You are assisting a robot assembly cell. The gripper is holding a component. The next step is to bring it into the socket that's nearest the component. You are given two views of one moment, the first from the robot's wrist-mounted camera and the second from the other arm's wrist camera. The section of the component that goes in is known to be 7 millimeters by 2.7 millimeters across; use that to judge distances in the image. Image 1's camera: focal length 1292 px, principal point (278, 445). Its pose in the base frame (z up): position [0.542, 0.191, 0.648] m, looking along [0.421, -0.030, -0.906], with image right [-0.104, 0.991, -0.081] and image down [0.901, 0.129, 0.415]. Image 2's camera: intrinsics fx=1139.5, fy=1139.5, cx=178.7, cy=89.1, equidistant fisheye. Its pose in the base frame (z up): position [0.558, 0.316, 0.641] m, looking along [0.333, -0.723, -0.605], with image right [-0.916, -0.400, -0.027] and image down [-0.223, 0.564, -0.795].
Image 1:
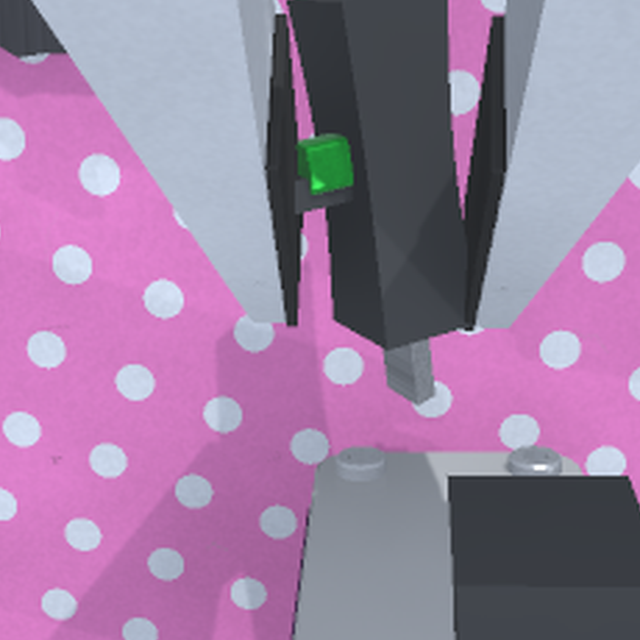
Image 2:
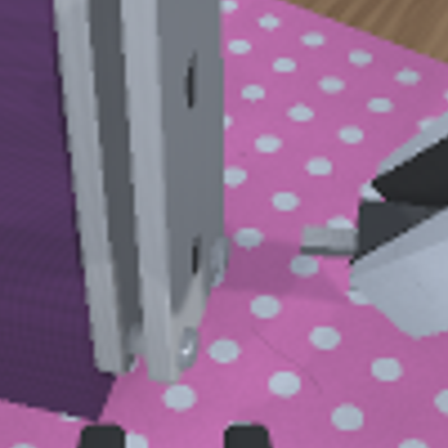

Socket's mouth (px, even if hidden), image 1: (471, 515)
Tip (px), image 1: (414, 393)
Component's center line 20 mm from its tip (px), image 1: (390, 206)
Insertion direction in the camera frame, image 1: [0.04, 0.91, 0.41]
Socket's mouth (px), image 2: (195, 258)
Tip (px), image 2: (301, 241)
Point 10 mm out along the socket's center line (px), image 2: (261, 269)
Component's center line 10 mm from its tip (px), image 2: (368, 246)
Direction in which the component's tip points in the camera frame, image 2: [-0.99, -0.07, 0.13]
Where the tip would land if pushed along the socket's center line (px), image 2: (205, 225)
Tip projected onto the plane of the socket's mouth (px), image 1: (413, 517)
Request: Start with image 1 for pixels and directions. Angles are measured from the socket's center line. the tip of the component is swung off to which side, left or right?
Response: right
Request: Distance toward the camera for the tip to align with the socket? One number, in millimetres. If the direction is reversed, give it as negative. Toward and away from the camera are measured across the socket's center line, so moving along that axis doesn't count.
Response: -0.9
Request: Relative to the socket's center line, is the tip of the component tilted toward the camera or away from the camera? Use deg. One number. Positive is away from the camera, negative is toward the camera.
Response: 0
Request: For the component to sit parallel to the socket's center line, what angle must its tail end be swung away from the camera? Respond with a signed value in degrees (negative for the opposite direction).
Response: 0
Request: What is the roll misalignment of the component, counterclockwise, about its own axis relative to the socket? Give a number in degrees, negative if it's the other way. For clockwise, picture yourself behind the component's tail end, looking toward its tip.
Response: 27
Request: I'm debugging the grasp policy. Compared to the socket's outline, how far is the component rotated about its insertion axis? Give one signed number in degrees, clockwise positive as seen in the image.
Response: -27°
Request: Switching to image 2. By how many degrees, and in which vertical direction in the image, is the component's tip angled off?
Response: 5° down
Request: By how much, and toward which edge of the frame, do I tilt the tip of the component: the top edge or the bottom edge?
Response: 5° toward the top edge
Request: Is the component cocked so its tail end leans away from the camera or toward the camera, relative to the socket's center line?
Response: Away
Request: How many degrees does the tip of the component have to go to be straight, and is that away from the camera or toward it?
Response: 5°, away from the camera
